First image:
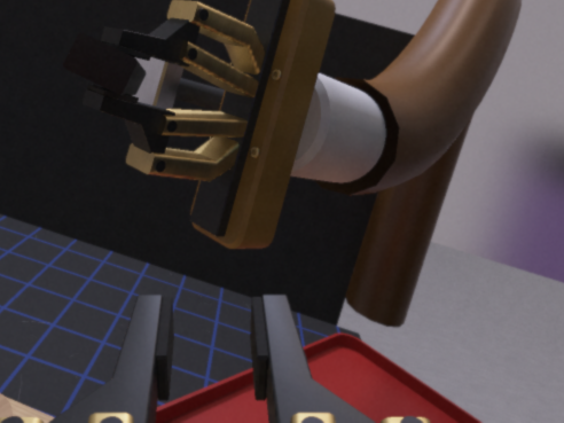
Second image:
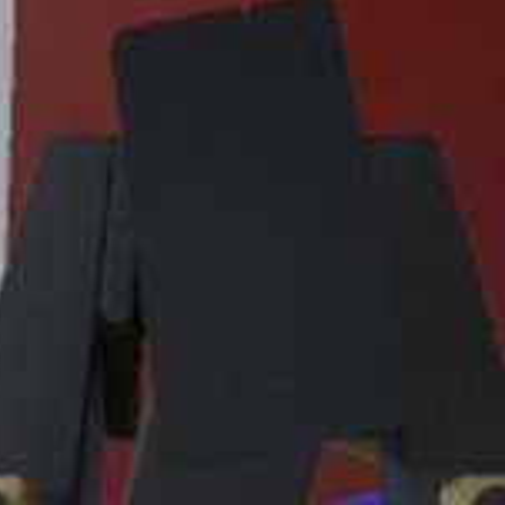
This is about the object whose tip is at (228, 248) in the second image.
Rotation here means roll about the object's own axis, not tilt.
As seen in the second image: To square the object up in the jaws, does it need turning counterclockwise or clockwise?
clockwise
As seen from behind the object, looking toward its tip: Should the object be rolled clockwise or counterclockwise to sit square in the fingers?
clockwise
